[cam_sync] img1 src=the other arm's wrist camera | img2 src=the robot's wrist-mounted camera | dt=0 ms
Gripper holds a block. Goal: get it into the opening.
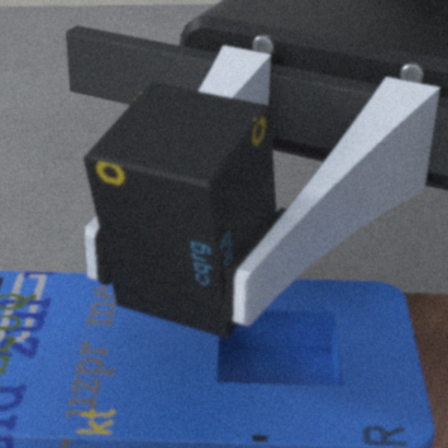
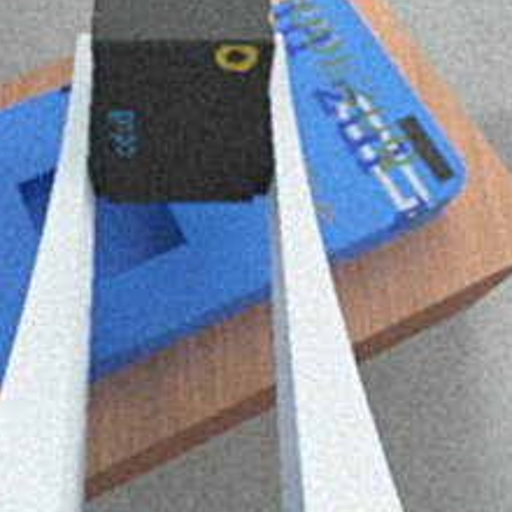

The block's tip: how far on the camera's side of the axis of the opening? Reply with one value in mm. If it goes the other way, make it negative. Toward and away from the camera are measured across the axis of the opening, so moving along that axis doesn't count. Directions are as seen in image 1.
0

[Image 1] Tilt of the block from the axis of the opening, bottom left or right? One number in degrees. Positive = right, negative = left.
5.6

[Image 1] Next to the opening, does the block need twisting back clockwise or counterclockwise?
counterclockwise

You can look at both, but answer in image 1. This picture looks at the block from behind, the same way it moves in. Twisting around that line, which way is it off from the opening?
Clockwise.

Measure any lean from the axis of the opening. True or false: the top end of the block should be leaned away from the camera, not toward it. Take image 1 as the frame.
True

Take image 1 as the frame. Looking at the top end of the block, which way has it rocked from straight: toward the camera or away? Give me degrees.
Toward the camera, 10.6°
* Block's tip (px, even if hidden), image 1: [199, 282]
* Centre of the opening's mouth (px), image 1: [278, 345]
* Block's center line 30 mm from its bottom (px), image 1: [180, 146]
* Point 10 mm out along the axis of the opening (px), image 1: [281, 301]
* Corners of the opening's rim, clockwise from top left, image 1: [219, 309], [335, 312], [344, 386], [216, 382]
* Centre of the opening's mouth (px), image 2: [100, 212]
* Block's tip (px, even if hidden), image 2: [180, 148]
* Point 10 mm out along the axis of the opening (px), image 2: [94, 189]
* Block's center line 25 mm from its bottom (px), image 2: [181, 31]
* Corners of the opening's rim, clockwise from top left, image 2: [16, 184], [134, 135], [188, 242], [62, 299]
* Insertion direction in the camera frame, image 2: [0.00, 0.45, 0.89]
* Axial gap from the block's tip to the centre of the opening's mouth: 13 mm
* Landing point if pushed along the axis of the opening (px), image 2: [180, 181]
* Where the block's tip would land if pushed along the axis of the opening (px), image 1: [199, 341]

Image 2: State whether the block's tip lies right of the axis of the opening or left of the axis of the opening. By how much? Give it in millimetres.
Right, 14 mm

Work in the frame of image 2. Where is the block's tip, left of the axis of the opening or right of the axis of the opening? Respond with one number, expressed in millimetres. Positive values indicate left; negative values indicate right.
-14
